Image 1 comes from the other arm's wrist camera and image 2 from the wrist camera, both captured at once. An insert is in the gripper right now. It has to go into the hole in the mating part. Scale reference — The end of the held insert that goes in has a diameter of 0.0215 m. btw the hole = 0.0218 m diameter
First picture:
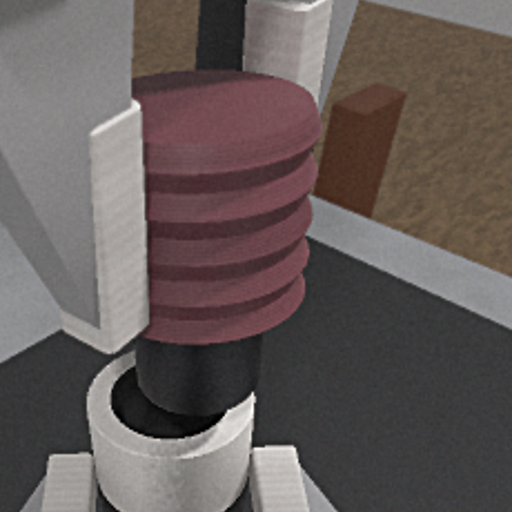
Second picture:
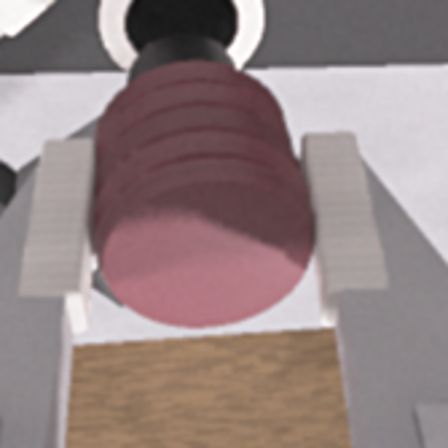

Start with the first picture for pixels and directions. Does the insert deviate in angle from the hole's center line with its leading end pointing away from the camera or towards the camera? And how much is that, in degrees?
Towards, 4 degrees

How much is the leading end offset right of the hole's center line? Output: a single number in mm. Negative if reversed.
5

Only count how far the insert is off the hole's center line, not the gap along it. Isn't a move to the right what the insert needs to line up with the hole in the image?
No

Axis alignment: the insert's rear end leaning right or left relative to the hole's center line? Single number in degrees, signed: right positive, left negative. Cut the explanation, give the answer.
-1

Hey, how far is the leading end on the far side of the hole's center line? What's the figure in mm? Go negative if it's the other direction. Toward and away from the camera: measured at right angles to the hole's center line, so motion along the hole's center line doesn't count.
-4

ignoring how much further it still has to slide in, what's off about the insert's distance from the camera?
it's too close
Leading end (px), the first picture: (198, 377)
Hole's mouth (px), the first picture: (170, 395)
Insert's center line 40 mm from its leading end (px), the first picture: (196, 146)
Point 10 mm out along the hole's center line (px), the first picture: (169, 354)
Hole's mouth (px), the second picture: (182, 24)
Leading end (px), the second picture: (182, 79)
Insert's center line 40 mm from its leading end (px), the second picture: (204, 231)
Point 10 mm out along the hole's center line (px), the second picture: (184, 55)
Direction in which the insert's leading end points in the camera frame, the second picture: [-0.08, -0.57, 0.82]
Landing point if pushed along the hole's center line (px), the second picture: (180, 52)
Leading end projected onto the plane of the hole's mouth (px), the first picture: (197, 412)

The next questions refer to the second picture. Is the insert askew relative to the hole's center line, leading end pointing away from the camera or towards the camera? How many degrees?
Away, 3 degrees
